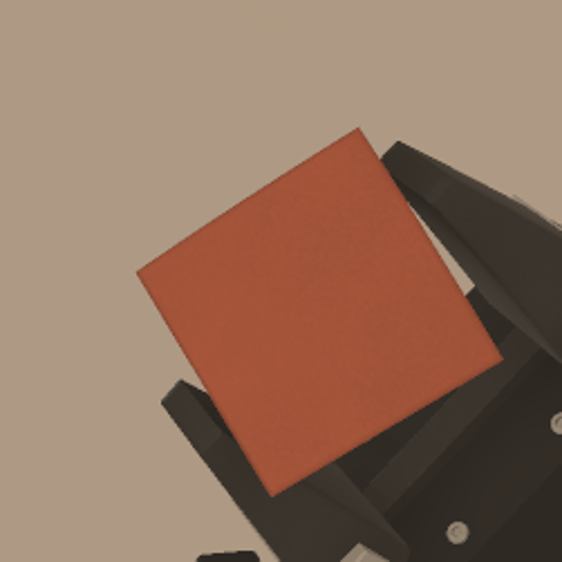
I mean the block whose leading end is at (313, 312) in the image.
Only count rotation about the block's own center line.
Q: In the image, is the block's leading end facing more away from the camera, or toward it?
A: Toward
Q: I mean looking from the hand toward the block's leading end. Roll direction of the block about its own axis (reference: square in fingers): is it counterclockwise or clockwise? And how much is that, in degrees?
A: Counterclockwise, 16 degrees
